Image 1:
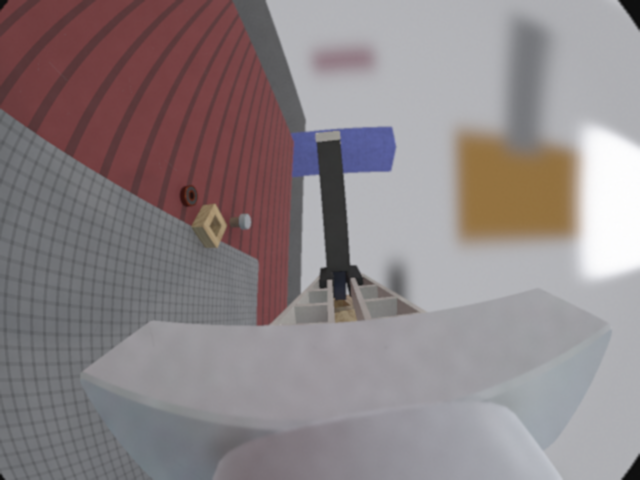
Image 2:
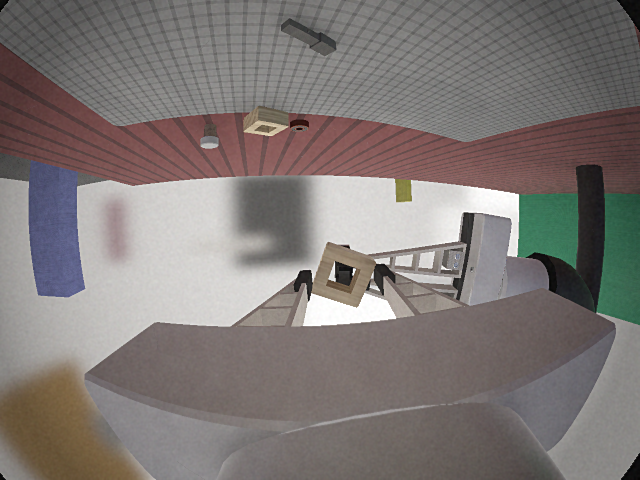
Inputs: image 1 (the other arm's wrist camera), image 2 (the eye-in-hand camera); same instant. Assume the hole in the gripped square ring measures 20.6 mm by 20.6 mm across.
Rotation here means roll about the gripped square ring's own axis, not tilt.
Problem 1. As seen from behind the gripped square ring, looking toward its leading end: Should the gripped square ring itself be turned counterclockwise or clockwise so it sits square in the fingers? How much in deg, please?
24° counterclockwise
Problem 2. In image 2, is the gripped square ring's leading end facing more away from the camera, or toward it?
away
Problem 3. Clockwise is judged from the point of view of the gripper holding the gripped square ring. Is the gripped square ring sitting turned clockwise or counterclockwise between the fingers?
clockwise
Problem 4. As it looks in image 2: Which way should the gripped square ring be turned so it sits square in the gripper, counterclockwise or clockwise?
counterclockwise
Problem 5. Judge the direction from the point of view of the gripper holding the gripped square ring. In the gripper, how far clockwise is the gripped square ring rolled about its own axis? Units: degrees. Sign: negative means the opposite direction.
24
